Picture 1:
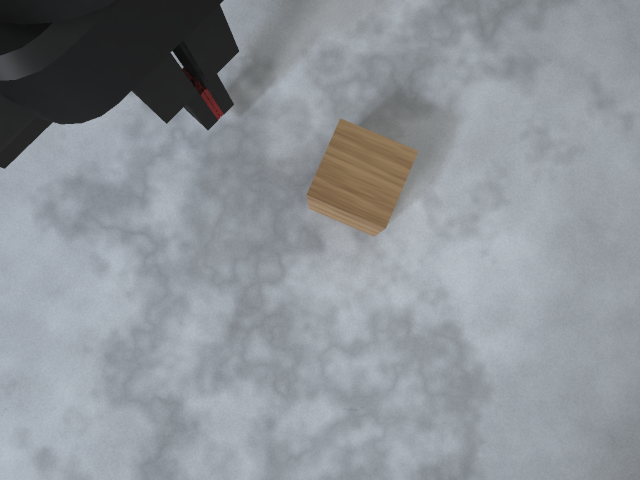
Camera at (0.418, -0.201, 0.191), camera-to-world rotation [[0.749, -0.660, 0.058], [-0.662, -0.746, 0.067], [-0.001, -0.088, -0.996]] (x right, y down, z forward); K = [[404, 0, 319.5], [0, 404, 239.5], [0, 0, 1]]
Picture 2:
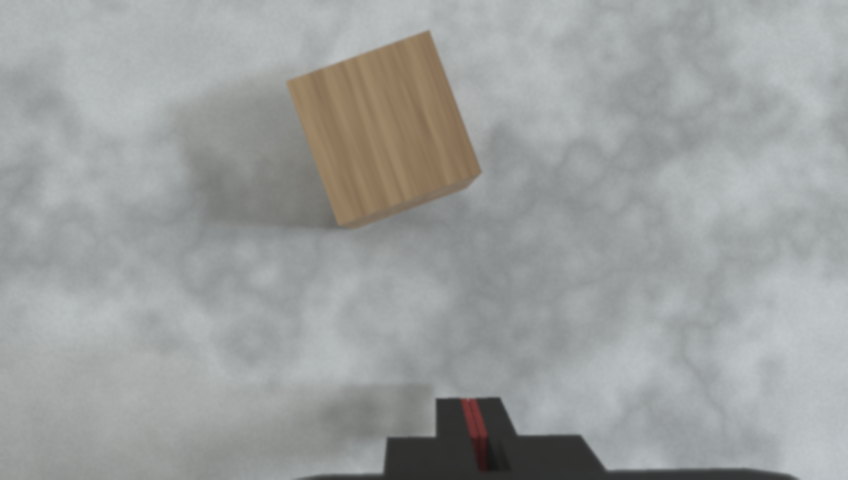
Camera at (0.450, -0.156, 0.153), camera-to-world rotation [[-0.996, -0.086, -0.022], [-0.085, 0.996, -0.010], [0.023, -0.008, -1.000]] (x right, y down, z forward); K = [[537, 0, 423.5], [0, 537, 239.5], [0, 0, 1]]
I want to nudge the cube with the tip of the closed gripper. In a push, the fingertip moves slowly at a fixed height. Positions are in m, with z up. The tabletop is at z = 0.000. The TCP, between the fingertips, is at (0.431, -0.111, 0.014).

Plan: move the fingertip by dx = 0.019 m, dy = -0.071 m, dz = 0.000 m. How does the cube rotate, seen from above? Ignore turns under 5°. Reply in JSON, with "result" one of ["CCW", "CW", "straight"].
{"result": "CCW"}
